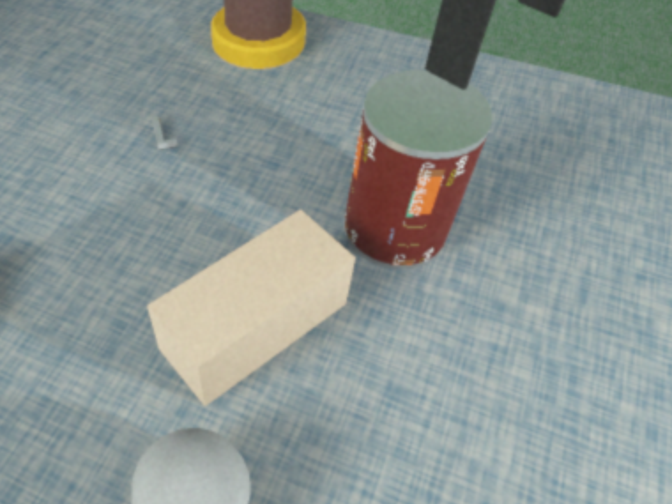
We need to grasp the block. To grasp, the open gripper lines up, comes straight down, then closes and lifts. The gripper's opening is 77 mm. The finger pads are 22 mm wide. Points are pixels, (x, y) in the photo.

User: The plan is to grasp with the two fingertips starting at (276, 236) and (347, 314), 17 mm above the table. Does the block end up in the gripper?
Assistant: Yes.
